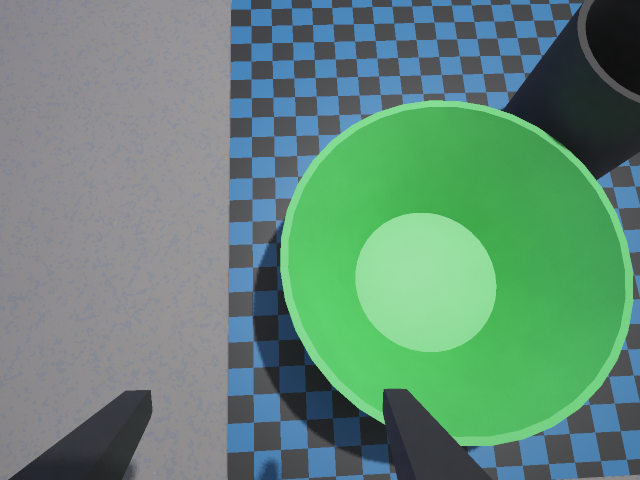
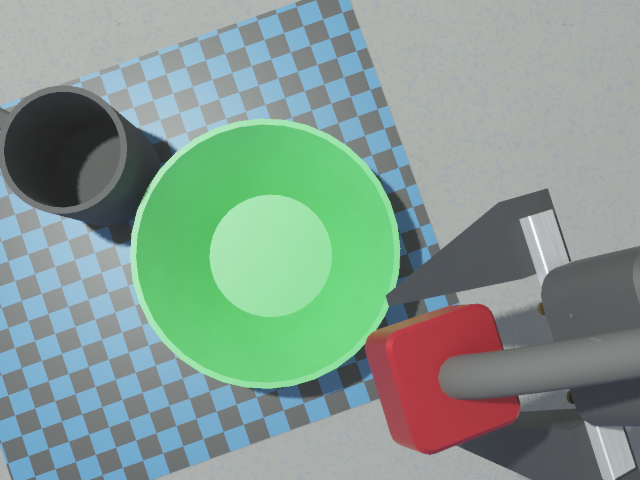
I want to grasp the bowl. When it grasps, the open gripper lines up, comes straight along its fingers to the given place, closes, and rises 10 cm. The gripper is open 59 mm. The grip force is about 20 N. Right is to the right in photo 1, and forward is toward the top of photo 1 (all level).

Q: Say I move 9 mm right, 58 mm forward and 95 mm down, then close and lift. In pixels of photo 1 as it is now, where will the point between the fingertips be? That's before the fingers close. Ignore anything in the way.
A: (306, 264)

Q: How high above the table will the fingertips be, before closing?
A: 38 mm

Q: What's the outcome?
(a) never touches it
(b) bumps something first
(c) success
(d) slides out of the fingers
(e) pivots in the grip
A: e
